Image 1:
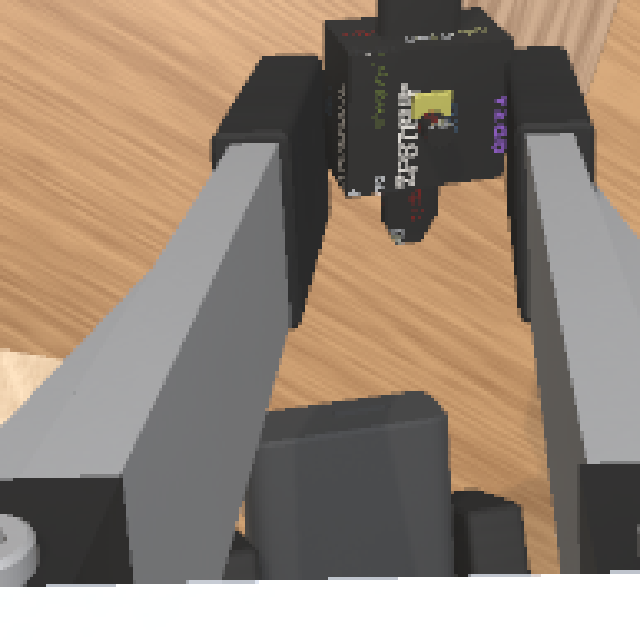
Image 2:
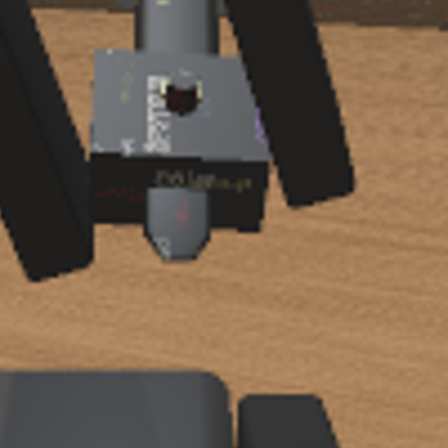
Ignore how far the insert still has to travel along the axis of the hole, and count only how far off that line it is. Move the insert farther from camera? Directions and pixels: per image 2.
Yes

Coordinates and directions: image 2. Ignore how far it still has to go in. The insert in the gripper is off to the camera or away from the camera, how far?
To the camera, 8 mm.

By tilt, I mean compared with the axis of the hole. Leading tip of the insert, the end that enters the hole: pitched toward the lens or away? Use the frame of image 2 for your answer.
Away

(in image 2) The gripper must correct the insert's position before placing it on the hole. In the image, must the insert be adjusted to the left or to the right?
To the left
